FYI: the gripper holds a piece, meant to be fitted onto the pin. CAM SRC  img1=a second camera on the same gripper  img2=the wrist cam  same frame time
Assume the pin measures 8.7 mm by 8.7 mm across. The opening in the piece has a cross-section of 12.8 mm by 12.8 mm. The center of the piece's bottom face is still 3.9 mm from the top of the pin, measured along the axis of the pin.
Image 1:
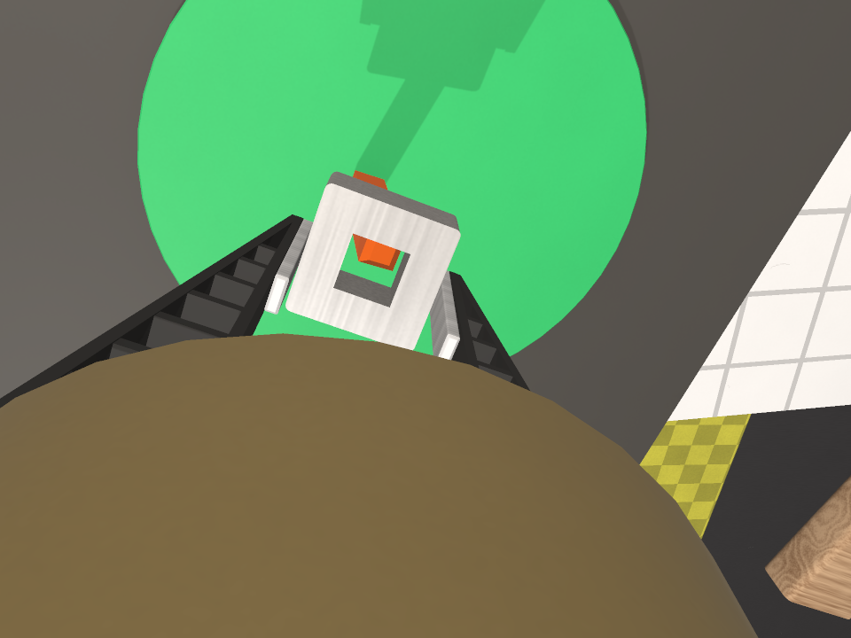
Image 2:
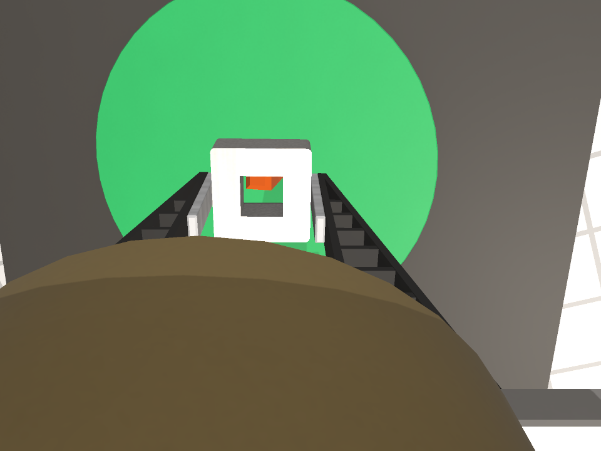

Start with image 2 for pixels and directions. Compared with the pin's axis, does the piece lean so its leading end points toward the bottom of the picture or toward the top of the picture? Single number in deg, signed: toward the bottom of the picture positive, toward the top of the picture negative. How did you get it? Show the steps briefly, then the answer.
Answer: Leading end at (263, 183)
10 mm back along its center line: (262, 193)
If it were straight, that would be at (256, 191)
The difference has a component of 2.5 px toward the bottom of the picture
At about 3.18 px/mm, that's 2.5 / 3.18 = 0.8 mm
Its back end leans asin(0.8 / 10) = 5° that way, so its leading end points toward the top of the picture
Answer: -5
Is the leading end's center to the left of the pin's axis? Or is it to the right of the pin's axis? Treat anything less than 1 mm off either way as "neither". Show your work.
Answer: Leading end at (263, 183), pin at (257, 178)
Gap along the axis ≈ 3.9 mm
Pushed straight on, it lands at (266, 181)
Its miss has a component of 8.7 px to the right
Scale that way ≈ 2.95 px/mm
Offset = 8.7 / 2.95 = 2.9 mm
Answer: right
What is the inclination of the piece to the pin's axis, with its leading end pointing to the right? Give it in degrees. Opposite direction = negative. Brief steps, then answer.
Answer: Leading end at (263, 183)
10 mm back along its center line: (262, 193)
If it were straight, that would be at (256, 191)
The difference has a component of 5.8 px to the right
At about 3.19 px/mm, that's 5.8 / 3.19 = 1.8 mm
Its back end leans asin(1.8 / 10) = 10° that way, so its leading end points to the left
Answer: -10
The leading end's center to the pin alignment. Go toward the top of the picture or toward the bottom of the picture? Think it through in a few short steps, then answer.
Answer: Leading end at (263, 183), pin at (257, 178)
Gap along the axis ≈ 3.9 mm
Pushed straight on, it lands at (266, 181)
Its miss has a component of 3.0 px toward the bottom of the picture
Scale that way ≈ 2.97 px/mm
Offset = 3.0 / 2.97 = 1.0 mm
Answer: up
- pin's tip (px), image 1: (382, 253)
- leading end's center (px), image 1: (374, 253)
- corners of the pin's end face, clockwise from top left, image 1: (376, 240), (396, 246), (389, 265), (369, 260)
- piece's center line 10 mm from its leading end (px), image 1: (372, 266)
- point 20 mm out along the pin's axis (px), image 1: (394, 292)
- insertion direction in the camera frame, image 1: [-0.17, -0.49, 0.86]
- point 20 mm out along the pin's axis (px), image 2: (241, 192)
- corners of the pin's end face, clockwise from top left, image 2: (249, 170), (264, 170), (264, 186), (249, 185)
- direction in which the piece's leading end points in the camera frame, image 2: [-0.02, -0.37, 0.93]
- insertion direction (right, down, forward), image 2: [0.16, -0.29, 0.94]
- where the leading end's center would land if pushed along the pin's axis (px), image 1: (372, 246)
